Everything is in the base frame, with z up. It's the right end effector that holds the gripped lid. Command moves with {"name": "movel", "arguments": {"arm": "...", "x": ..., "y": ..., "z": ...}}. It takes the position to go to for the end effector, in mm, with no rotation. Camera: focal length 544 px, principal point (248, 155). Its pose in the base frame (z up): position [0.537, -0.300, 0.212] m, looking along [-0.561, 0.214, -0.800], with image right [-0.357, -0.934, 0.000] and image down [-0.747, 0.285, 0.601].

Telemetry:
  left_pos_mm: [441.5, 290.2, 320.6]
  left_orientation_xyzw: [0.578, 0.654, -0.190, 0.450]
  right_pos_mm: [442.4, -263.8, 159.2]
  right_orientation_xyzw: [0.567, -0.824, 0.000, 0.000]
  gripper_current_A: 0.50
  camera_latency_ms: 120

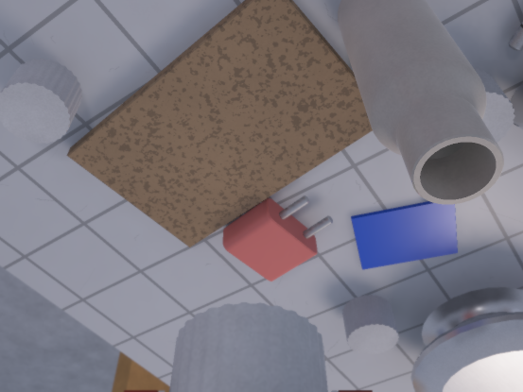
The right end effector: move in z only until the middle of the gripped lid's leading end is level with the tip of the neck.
{"name": "movel", "arguments": {"arm": "right", "x": 442.4, "y": -263.8, "z": 116.9}}
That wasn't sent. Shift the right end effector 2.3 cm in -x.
{"name": "movel", "arguments": {"arm": "right", "x": 419.4, "y": -263.8, "z": 159.2}}
